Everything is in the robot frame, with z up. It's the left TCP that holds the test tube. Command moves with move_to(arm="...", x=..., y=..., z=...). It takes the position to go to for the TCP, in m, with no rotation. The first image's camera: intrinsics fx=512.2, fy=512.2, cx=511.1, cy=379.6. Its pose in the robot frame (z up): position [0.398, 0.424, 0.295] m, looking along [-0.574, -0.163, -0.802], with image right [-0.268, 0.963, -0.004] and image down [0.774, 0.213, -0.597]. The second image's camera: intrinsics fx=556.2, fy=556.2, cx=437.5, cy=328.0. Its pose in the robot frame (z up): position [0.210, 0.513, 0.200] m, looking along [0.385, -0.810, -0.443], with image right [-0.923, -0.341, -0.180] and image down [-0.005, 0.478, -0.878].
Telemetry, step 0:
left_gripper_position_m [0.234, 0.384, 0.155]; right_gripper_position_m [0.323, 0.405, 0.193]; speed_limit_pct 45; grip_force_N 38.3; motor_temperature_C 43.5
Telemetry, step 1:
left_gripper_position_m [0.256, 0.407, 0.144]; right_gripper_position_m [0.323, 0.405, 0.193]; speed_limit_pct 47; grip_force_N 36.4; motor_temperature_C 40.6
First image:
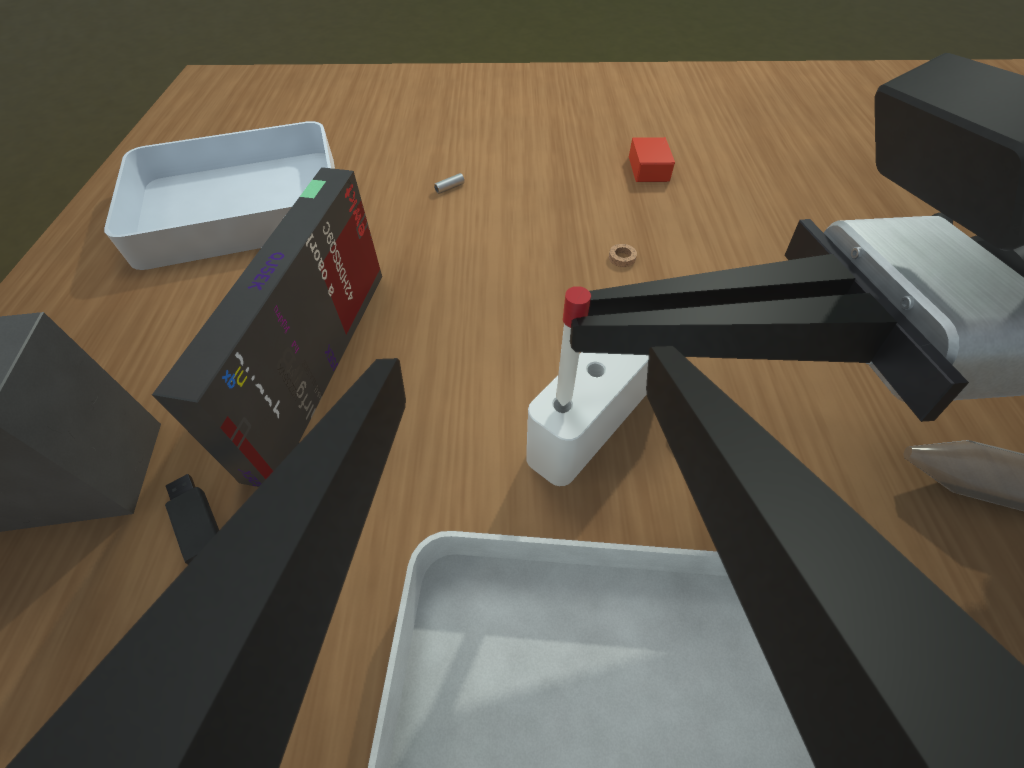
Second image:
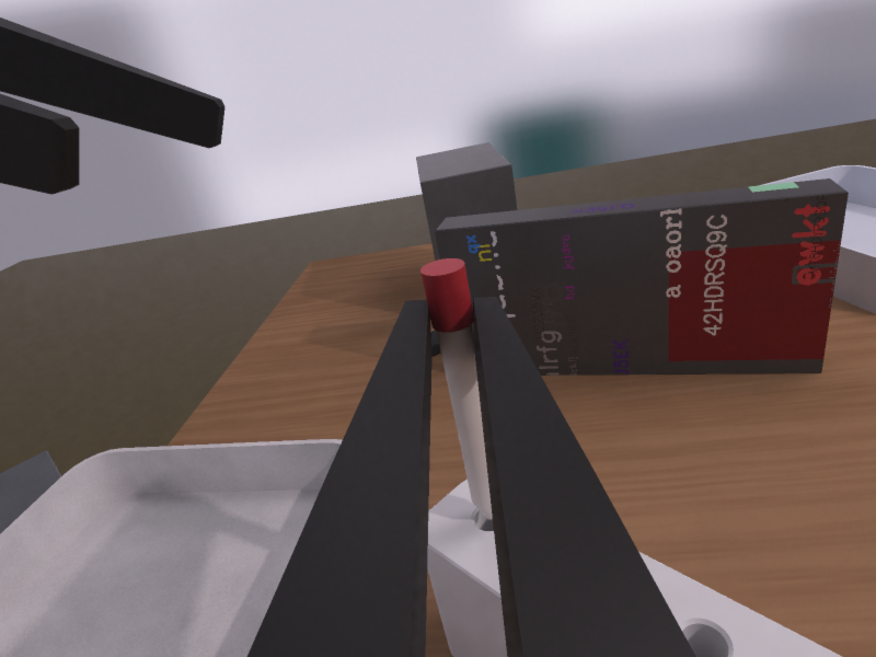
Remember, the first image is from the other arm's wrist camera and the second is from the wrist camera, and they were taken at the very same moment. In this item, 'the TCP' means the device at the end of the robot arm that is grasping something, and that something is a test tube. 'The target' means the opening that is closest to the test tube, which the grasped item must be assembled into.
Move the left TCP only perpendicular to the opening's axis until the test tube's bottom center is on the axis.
move_to(arm="left", x=0.256, y=0.407, z=0.144)
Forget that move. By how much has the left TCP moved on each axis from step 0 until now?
[0.022, 0.023, -0.011]
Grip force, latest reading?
36.4 N
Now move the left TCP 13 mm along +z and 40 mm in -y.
move_to(arm="left", x=0.256, y=0.367, z=0.157)
